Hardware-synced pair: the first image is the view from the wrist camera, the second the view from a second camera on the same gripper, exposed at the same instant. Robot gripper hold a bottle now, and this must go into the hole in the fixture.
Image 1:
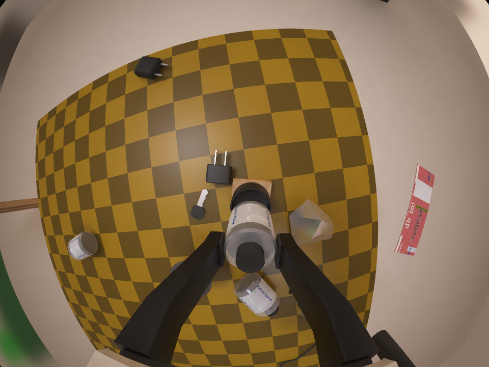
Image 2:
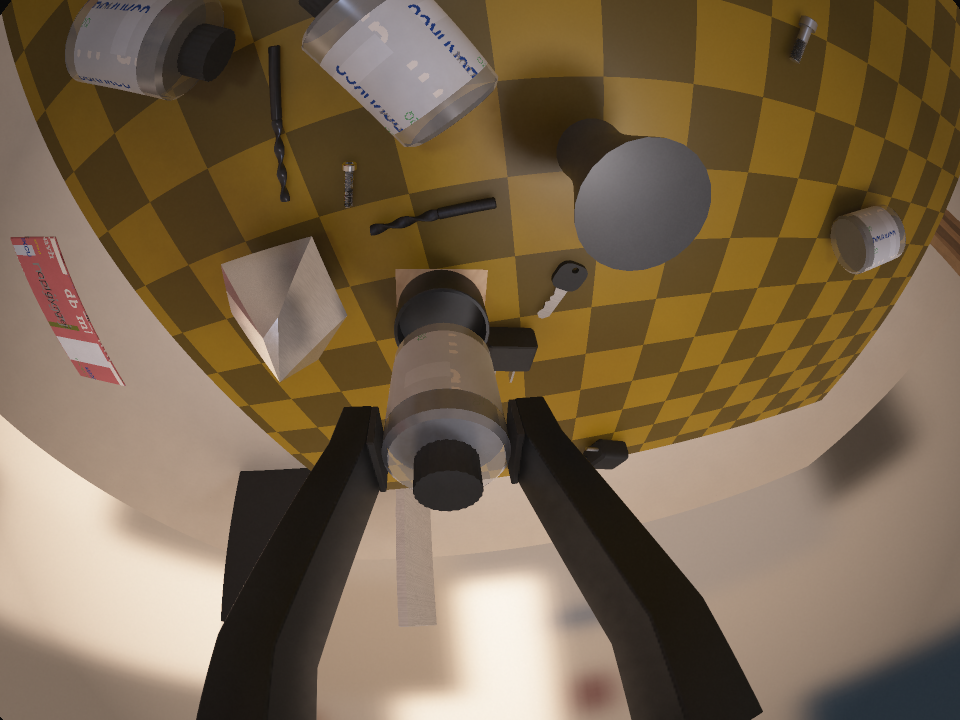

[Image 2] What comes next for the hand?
It's lined up and straight, so push it straight in.

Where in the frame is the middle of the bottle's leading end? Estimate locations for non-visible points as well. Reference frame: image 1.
[250, 218]

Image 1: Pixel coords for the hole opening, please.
[250, 208]

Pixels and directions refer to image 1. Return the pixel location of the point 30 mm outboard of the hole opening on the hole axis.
[250, 220]

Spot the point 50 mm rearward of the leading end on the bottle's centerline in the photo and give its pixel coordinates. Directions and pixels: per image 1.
[250, 248]

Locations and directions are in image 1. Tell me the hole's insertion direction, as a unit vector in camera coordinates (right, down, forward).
[0.04, -0.30, 0.95]

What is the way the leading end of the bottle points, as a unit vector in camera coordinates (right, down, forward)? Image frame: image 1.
[0.03, -0.31, 0.95]

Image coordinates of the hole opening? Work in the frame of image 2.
[441, 332]

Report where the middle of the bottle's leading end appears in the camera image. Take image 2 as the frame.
[442, 363]

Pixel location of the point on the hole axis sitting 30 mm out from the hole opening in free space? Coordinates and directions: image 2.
[443, 368]

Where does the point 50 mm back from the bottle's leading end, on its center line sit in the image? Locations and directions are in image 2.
[446, 450]

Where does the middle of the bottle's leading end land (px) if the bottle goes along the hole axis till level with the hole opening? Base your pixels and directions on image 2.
[441, 332]

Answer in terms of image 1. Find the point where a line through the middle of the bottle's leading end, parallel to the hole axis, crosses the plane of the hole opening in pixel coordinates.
[250, 208]
